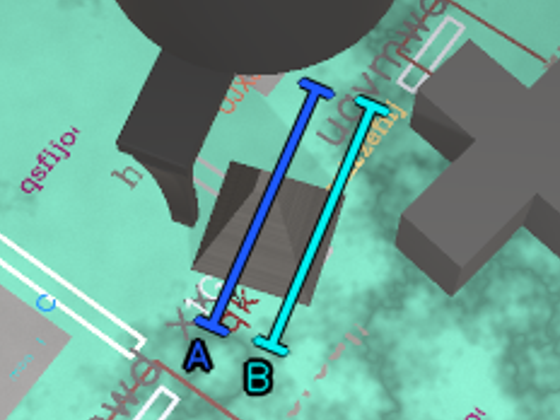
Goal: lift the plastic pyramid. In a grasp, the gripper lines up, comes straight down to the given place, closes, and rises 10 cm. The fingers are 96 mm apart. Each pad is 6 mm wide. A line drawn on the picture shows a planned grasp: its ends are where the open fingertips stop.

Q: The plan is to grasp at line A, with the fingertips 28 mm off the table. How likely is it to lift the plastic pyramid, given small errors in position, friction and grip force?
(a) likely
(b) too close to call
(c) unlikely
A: a
